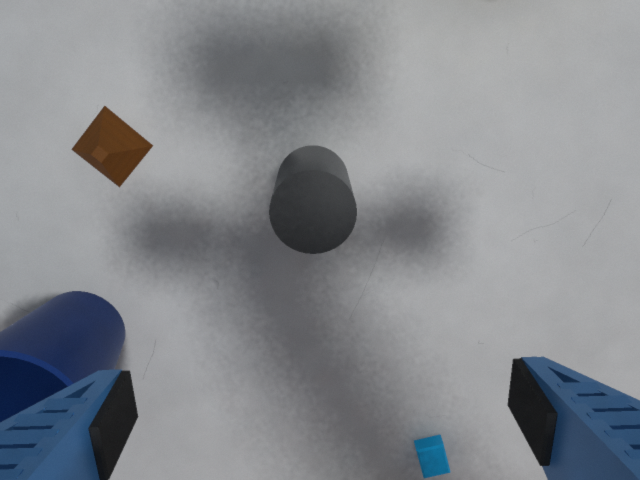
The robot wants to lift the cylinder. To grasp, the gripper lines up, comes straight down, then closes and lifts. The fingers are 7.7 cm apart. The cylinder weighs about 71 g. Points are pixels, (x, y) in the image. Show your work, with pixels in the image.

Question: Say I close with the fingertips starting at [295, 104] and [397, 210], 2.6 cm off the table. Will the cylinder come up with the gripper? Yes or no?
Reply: Way in: clear.
The fingers overlap it by 3.5 cm from their tips.
They meet a corner or a slope.
That's too steep for friction to hold.
Answer: No
